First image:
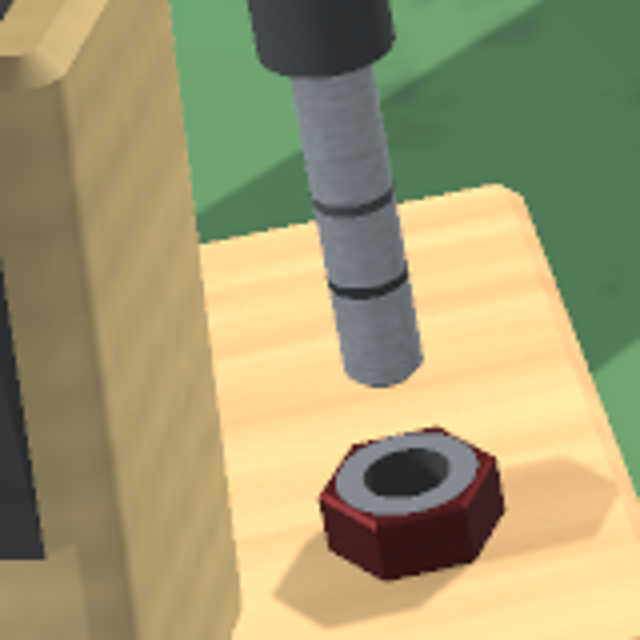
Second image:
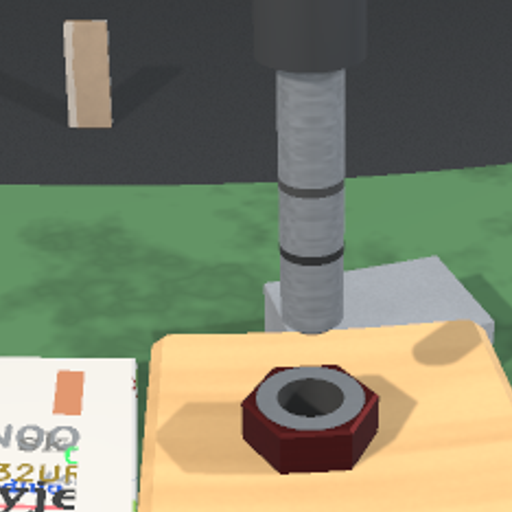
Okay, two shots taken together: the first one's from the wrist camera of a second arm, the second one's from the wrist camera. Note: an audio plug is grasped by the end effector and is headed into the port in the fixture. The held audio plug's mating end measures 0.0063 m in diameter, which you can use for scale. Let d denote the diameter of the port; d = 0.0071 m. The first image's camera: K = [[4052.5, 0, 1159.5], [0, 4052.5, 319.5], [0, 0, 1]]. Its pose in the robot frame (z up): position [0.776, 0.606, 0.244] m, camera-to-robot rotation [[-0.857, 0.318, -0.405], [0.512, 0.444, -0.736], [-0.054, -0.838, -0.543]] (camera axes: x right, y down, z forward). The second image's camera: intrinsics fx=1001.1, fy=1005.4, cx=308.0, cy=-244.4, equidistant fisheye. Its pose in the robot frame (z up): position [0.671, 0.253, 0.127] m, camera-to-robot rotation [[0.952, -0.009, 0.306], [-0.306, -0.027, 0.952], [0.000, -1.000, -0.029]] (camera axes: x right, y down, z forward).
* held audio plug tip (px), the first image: [385, 372]
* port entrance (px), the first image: [406, 473]
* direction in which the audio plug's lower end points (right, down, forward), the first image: [0.05, 0.84, 0.54]
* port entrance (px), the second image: [310, 397]
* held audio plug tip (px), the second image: [312, 323]
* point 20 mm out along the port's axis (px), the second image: [310, 242]
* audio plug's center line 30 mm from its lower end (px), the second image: [310, 54]
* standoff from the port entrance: 10 mm
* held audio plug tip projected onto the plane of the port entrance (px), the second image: [312, 396]
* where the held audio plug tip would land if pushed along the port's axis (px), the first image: [404, 474]
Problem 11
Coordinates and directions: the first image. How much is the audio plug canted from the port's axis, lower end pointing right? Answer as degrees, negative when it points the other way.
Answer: 0
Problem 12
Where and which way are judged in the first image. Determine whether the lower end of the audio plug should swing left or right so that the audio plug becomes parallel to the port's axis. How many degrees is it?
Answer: 0°
